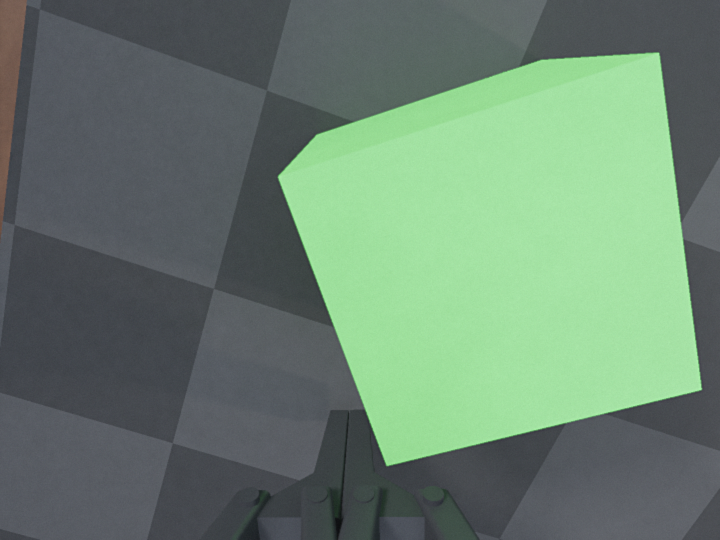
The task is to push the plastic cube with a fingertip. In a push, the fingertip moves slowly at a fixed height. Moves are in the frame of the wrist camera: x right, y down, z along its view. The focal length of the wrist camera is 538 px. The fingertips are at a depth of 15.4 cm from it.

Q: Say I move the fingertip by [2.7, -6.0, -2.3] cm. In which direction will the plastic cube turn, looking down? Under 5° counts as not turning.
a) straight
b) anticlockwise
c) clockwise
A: c
